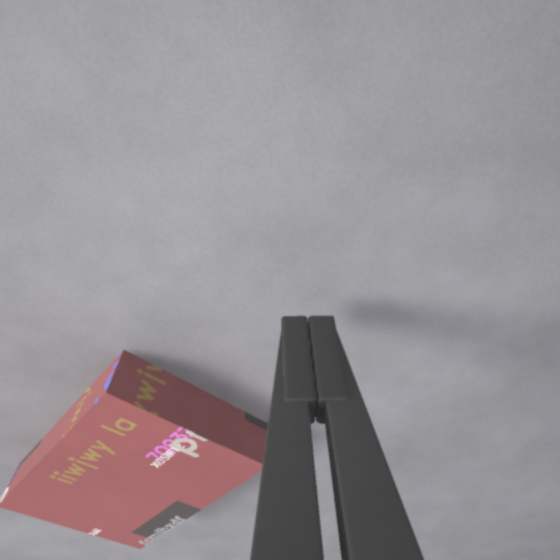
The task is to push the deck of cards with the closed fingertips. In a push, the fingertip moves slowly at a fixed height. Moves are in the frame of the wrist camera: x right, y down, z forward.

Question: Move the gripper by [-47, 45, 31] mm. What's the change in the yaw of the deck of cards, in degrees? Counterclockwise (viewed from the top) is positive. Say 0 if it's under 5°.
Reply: 0

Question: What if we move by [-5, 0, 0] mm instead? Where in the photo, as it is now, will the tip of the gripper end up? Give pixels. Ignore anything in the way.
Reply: [291, 327]

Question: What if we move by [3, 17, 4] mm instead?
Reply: [316, 378]

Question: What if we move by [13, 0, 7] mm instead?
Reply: [346, 324]
